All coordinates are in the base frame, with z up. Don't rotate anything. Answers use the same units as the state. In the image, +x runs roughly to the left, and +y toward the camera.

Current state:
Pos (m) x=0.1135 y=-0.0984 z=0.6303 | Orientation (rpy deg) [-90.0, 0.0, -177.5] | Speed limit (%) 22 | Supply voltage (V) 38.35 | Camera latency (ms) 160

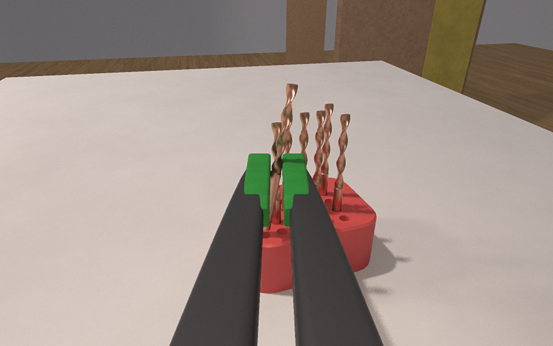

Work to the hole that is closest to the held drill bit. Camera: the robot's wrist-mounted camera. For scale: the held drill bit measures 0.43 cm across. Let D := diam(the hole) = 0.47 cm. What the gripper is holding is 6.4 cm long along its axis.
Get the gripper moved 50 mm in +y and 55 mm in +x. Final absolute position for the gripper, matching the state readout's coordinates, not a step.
x=0.1685 y=-0.0484 z=0.6303
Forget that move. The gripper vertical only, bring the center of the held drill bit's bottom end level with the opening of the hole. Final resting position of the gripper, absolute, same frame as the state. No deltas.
x=0.1135 y=-0.0984 z=0.6275
